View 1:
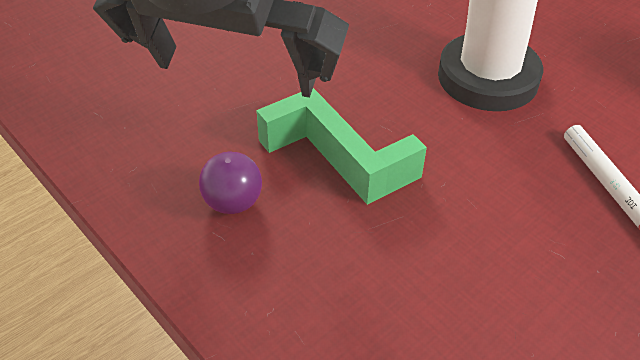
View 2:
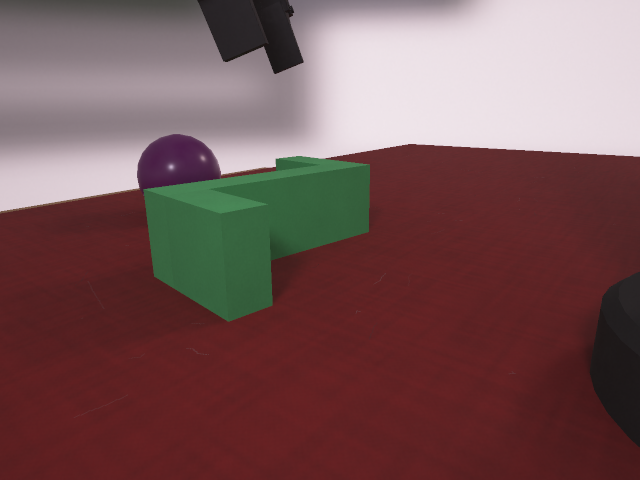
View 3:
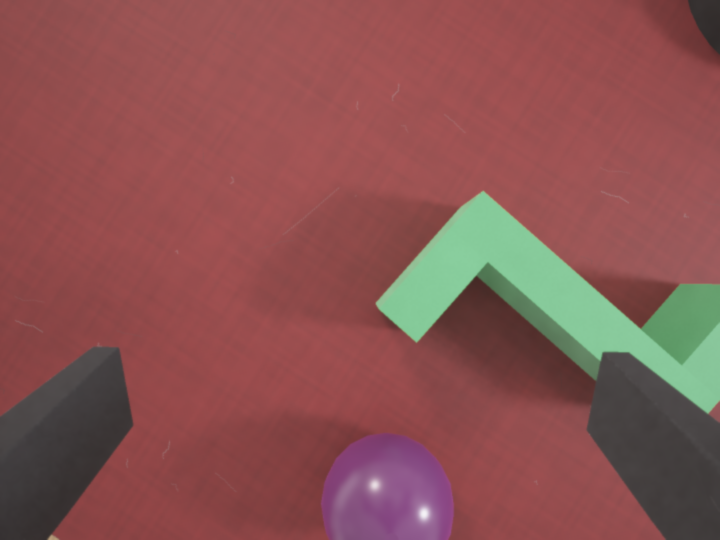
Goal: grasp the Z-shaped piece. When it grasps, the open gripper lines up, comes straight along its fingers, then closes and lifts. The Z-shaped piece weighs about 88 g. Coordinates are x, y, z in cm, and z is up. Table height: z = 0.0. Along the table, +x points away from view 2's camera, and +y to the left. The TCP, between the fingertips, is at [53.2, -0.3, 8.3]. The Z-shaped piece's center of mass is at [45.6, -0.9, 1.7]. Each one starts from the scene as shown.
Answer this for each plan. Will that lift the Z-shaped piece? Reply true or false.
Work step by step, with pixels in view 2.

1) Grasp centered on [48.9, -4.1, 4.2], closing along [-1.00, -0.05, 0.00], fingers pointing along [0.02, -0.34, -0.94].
Open fingertips: [335, 137] and [359, 159]
Their height above the table: 4.2 cm
Way in: clear.
Between the pads: nothing. They close 0.5 cm short of it.
Answer: false

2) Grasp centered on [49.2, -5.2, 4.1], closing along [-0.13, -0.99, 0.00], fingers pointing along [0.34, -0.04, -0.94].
Open fingertips: [264, 146] and [477, 147]
Their height above the table: 4.1 cm
Way in: clear.
Between the pads: nothing. They close 0.4 cm short of it.
Answer: false

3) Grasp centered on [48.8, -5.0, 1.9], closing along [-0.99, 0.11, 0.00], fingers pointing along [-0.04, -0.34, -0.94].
Open fingertips: [360, 218] and [364, 176]
Their height above the table: 1.9 cm
Way in: clear.
The fingers overlap it by 1.9 cm from their tips.
They meet a corner or a slope.
That's too steep for friction to hold.
Answer: false

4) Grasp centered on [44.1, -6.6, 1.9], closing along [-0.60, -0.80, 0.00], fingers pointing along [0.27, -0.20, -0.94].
Open fingertips: [311, 201] and [554, 238]
Their height above the table: 1.9 cm
Way in: a finger hits the Z-shaped piece at [277, 173].
Answer: false

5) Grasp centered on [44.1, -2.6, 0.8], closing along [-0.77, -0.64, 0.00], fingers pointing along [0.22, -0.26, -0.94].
Open fingertips: [247, 220] and [414, 279]
Their height above the table: 0.8 cm
Way in: clear.
The fingers overlap it by 3.1 cm from their tips.
Width at the pads: 1.6 cm
Once gripped, the pads press on it head-on.
Weight: about 88 g
Center of mass: [274, 214]
The pads can hold that.
Answer: true
